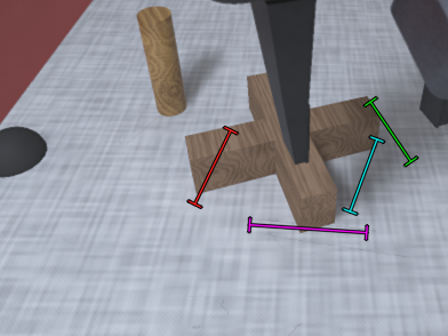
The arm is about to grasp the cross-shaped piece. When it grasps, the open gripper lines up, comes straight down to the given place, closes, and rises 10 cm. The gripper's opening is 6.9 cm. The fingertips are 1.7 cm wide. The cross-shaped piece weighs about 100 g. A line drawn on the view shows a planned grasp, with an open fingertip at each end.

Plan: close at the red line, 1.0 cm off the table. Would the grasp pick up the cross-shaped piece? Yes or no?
Yes
